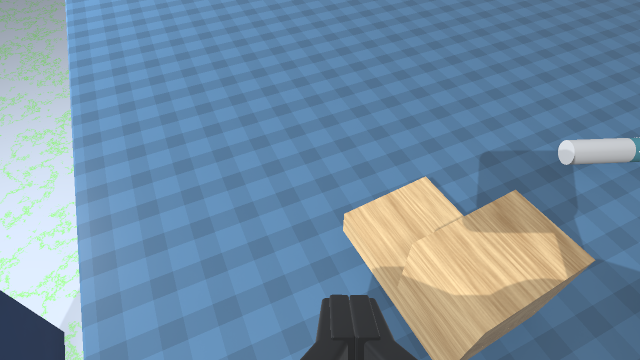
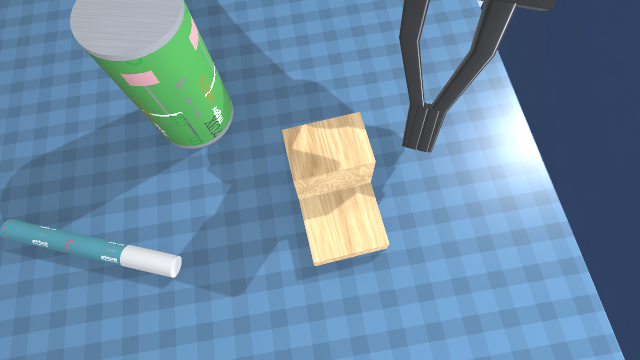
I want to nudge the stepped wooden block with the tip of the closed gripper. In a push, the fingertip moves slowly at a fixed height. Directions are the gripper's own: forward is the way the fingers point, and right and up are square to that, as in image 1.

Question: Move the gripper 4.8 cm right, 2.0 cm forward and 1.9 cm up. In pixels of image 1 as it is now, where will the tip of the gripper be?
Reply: (458, 253)

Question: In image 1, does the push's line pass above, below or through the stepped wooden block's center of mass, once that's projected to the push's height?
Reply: Through it

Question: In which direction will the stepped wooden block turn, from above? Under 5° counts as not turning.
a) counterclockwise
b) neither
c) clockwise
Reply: b
